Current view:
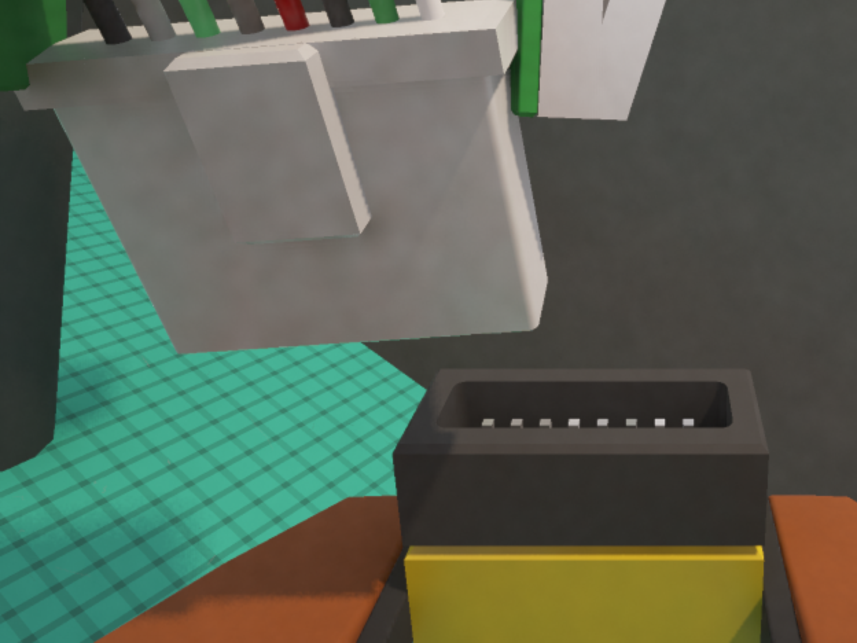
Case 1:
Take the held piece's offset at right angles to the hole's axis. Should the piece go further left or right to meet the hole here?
right

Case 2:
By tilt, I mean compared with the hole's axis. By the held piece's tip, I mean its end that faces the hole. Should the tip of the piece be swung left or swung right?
It should be swung left.

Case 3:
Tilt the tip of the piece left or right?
Left

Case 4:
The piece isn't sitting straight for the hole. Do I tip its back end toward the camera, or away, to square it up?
Away

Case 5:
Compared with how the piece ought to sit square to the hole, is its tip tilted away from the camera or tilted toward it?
Away from the camera

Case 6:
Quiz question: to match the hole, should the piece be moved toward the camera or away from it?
Away from it

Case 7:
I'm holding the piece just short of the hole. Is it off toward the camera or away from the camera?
It's off toward the camera.

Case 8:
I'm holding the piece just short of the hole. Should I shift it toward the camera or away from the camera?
I should shift it away from the camera.
